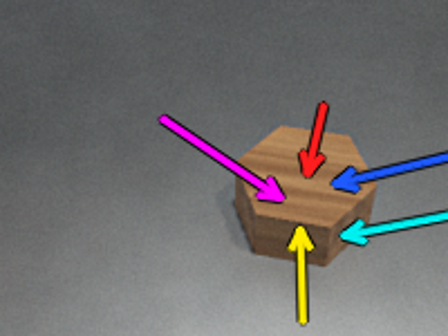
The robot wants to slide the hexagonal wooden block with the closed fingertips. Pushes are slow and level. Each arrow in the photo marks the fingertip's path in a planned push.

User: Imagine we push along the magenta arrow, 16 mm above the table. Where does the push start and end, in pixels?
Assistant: From (163, 119) to (279, 197)

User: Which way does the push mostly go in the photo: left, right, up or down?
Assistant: right

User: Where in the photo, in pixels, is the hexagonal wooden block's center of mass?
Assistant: (302, 194)

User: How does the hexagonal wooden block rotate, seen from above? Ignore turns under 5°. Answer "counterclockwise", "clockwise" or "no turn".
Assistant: counterclockwise
